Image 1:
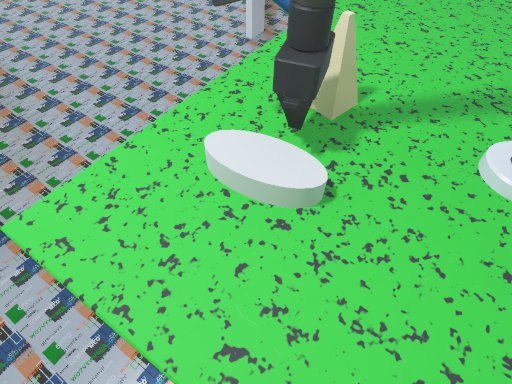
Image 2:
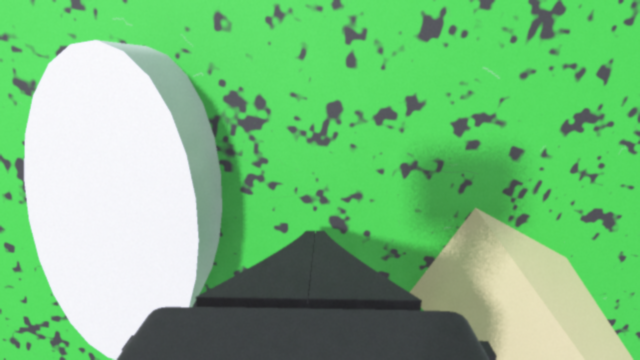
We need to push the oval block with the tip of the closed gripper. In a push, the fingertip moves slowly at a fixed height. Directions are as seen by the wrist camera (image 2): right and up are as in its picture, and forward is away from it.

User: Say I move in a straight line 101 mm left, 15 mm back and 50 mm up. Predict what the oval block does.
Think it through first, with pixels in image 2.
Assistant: The push goes from (315, 244) to (77, 135).
In image 2, it goes mostly left.
The center of mass is at (136, 213).
The push's line passes above the center of mass.
Pushing left, above the center of mass, turns it counterclockwise.
Answer: It slides, and turns counterclockwise by about 45° (seen from above).

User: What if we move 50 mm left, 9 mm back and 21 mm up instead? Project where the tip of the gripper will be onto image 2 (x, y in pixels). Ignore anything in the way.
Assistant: (204, 200)

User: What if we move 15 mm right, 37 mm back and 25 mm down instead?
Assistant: (354, 334)

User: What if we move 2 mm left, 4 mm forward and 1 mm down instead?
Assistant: (312, 244)

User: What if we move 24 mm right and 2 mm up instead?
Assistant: (365, 239)

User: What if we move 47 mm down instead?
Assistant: (315, 343)
